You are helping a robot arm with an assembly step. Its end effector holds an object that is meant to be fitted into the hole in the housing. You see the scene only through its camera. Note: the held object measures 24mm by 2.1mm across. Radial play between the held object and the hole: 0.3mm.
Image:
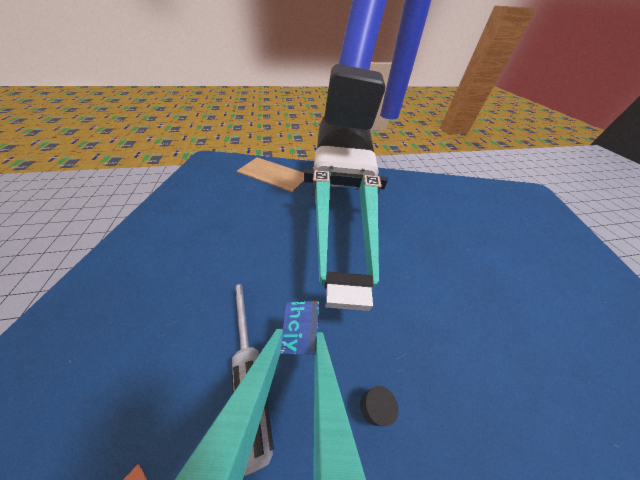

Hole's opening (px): (348, 306)
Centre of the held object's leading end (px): (302, 302)
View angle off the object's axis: 75°
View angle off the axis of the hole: 71°
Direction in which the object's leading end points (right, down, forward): [0.05, -0.85, 0.53]
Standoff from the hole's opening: 0.5 mm
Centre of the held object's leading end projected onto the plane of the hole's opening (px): (302, 301)
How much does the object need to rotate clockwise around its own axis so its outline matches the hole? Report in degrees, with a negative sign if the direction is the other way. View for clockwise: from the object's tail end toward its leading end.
25
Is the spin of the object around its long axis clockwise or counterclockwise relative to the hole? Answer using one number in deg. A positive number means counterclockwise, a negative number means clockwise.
25
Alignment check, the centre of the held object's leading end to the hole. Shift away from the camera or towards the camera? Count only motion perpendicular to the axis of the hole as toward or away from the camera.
Away
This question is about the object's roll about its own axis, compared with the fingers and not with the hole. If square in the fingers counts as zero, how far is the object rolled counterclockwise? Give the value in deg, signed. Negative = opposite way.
24
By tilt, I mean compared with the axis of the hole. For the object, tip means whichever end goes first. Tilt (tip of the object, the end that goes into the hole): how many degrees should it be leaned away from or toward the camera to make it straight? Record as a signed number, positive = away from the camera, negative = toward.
4°
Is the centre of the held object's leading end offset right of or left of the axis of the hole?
Left
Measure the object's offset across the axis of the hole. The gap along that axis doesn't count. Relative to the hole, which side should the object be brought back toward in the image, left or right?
Right
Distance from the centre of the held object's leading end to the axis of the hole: 33.3 mm
